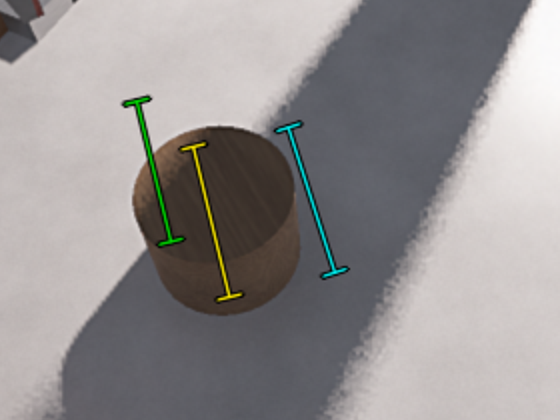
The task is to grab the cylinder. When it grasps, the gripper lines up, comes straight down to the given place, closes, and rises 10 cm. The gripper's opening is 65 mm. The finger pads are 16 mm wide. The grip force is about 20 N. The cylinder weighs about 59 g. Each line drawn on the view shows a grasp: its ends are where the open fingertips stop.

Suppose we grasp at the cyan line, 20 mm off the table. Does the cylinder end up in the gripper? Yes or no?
No
